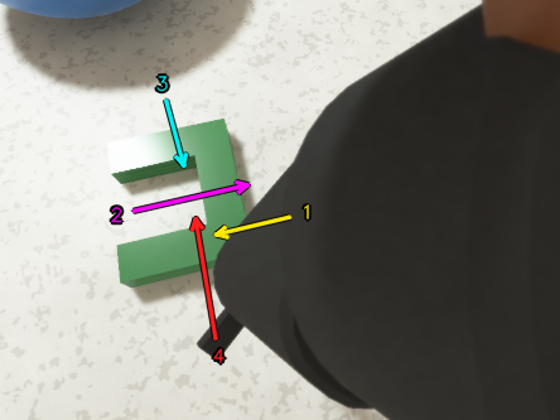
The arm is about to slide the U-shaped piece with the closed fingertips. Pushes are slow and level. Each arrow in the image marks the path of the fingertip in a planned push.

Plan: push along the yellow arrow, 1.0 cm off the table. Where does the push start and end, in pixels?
From (289, 217) to (216, 234)

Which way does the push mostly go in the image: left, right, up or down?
left

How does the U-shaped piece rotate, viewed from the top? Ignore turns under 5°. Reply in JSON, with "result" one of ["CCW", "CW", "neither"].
{"result": "CW"}
